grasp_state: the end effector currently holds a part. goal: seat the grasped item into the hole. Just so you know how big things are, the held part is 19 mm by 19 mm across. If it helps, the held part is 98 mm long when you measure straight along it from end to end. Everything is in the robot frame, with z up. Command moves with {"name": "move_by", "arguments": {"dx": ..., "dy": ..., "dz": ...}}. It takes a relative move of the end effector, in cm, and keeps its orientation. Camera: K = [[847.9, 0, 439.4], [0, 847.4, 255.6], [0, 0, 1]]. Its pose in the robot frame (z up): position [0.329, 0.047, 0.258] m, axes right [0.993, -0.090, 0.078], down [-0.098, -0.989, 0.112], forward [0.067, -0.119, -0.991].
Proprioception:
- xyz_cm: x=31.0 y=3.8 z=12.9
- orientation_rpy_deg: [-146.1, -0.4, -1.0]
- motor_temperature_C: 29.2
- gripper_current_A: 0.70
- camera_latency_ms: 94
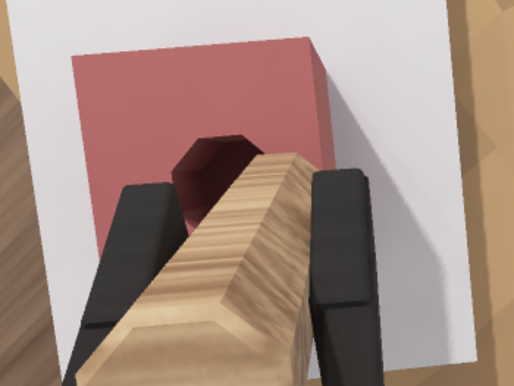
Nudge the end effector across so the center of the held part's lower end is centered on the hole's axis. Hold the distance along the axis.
{"name": "move_by", "arguments": {"dx": -1.2, "dy": 0.3, "dz": 0.0}}
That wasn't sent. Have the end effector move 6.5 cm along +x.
{"name": "move_by", "arguments": {"dx": 6.5, "dy": 0.0, "dz": 0.0}}
